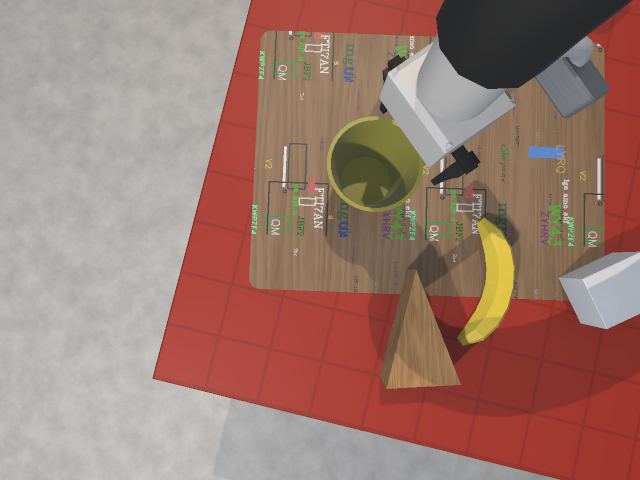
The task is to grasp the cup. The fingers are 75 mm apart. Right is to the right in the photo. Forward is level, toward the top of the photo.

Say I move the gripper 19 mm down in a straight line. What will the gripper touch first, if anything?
Nothing
